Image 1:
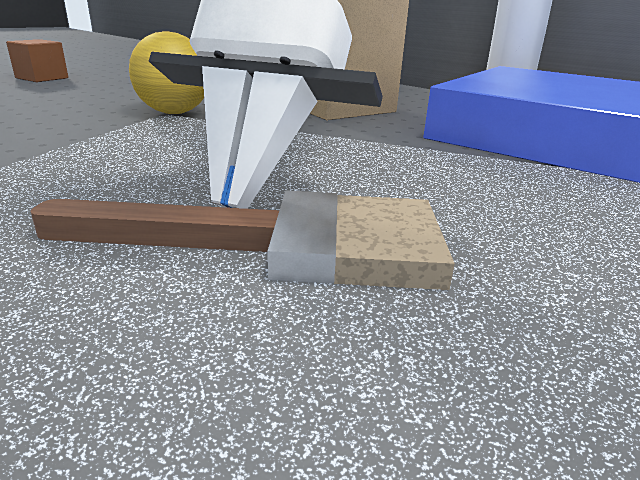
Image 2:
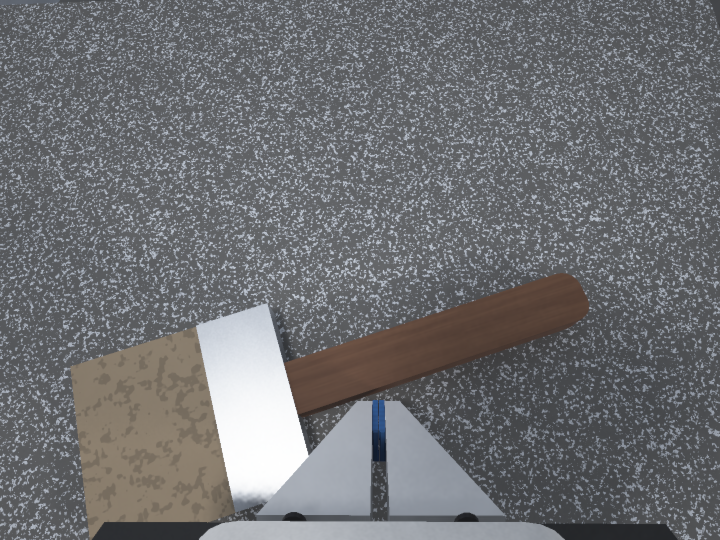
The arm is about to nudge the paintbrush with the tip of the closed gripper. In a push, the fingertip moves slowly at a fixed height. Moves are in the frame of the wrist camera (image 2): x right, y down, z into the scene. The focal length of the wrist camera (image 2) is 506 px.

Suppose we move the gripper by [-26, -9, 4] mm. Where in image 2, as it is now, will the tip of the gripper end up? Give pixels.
[302, 385]

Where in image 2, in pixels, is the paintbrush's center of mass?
[280, 395]

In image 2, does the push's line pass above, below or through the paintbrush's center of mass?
Above it

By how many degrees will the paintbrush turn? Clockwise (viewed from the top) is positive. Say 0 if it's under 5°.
-6

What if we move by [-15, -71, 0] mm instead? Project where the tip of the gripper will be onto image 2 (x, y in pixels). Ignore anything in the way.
[334, 200]

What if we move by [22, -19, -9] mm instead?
[450, 361]
